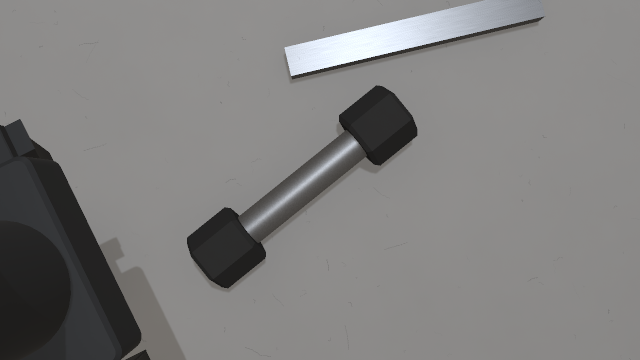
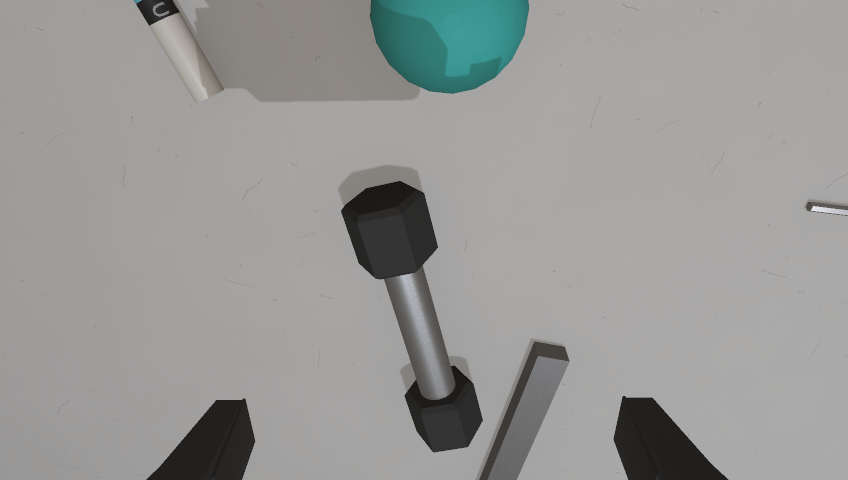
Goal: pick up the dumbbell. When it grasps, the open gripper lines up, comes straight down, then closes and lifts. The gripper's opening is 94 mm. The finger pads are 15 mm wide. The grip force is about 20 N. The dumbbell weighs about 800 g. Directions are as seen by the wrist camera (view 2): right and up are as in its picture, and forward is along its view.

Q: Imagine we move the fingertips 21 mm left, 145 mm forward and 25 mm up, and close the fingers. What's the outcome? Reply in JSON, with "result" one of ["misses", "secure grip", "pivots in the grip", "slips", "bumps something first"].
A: {"result": "misses"}

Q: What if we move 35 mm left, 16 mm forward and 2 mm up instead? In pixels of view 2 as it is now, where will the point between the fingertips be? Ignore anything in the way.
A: (309, 392)

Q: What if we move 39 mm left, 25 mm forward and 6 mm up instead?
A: (302, 372)

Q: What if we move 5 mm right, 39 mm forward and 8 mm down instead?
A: (446, 404)
